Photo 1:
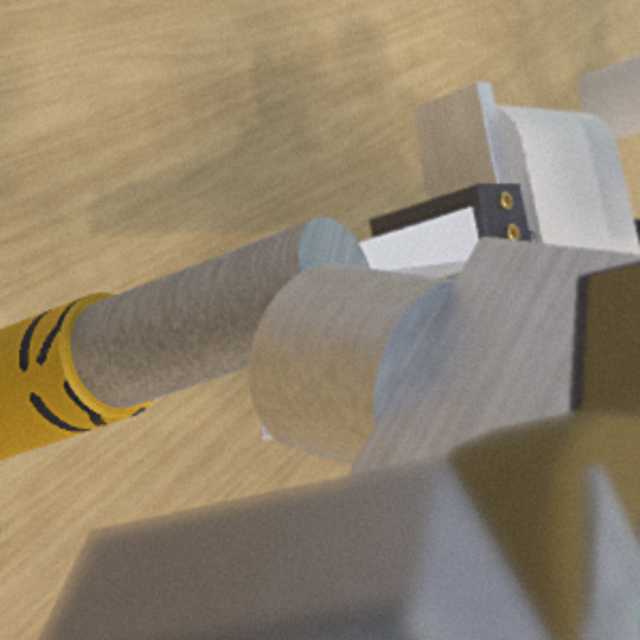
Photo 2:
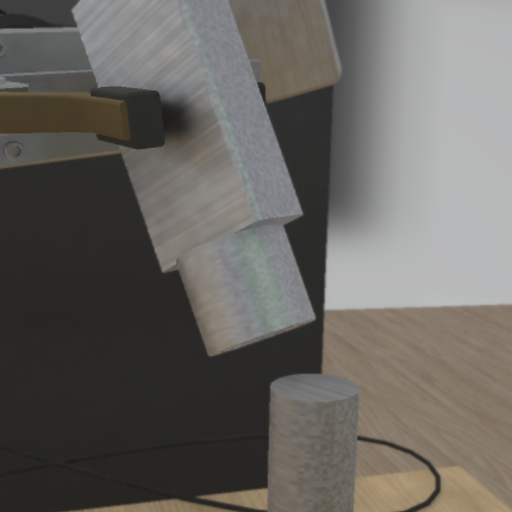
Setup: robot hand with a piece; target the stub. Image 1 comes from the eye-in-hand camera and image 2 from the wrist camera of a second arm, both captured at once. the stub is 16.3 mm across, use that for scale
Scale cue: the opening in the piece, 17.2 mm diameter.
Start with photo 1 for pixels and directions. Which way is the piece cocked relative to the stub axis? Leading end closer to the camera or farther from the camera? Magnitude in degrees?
farther, 17 degrees
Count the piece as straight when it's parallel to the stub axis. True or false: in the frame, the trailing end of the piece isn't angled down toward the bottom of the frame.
False
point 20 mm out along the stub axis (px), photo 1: (463, 229)
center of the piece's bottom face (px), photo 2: (263, 338)
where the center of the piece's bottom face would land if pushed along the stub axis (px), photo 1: (291, 367)
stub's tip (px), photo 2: (315, 386)
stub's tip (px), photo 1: (338, 274)
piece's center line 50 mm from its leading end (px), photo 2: (181, 104)
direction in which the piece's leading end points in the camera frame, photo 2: [0.33, 0.94, -0.03]
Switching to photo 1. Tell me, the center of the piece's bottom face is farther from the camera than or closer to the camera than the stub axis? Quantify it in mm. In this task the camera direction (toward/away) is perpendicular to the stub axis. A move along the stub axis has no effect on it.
closer, 16.1 mm
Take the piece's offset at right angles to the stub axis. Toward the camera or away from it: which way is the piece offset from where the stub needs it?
Toward
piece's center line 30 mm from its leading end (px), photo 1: (519, 397)
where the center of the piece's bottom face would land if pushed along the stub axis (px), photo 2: (262, 361)
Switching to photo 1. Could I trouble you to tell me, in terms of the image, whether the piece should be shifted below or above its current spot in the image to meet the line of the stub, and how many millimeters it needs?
Above, 9.3 mm
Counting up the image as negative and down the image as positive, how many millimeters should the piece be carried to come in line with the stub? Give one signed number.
-9.3 mm
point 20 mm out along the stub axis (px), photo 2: (319, 278)
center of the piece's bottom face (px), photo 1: (323, 356)
